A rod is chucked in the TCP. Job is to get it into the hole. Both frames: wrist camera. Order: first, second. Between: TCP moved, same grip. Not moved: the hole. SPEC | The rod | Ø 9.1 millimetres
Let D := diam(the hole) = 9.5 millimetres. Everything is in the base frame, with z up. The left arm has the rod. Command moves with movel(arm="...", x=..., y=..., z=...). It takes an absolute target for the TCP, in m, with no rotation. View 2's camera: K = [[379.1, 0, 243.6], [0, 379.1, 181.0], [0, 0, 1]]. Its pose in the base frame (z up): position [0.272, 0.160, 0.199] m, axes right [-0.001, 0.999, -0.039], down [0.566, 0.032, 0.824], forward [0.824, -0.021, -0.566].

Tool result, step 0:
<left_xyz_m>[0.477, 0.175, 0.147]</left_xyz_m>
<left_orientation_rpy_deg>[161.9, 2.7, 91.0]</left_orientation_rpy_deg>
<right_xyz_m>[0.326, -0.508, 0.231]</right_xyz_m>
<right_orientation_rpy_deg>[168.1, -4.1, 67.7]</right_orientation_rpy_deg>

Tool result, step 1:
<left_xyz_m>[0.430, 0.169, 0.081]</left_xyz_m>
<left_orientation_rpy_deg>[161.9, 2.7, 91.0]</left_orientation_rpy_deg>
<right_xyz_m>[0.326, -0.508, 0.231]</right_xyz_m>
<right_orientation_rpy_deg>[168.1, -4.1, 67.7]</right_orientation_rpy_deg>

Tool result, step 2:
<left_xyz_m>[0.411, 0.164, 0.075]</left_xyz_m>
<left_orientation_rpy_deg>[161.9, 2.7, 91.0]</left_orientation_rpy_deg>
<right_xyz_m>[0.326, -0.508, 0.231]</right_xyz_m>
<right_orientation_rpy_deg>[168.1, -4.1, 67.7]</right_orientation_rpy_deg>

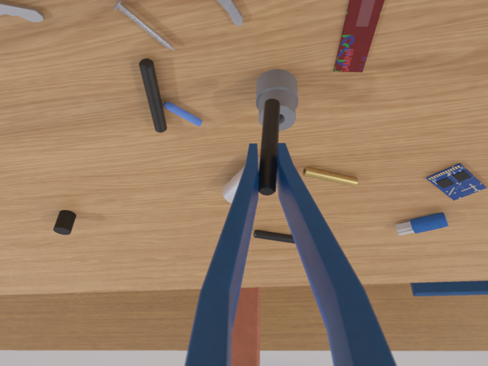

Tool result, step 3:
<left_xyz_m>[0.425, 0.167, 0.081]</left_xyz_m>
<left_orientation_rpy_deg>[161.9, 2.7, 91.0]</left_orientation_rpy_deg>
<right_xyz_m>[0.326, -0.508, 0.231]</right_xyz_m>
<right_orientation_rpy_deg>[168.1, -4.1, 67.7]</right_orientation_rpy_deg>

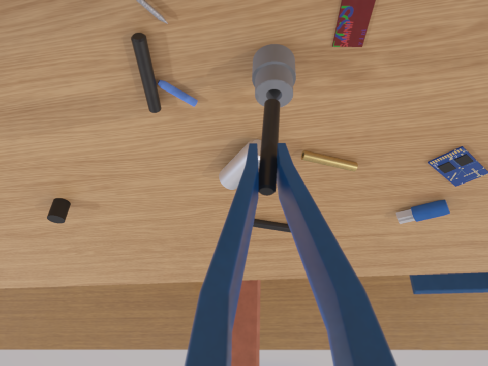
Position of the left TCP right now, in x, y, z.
[0.425, 0.167, 0.081]
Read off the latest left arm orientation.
[161.9, 2.7, 91.0]
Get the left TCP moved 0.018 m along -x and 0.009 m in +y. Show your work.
Now at [0.425, 0.167, 0.081]
Move by [-0.018, 0.009, 0.000]
x: 0.425 - 0.018 = 0.407
y: 0.167 + 0.009 = 0.176
z: 0.081 + 0.000 = 0.081
So: movel(arm="left", x=0.407, y=0.176, z=0.081)
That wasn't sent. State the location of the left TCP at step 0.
[0.477, 0.175, 0.147]
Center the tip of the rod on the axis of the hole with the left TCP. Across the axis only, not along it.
movel(arm="left", x=0.428, y=0.168, z=0.081)
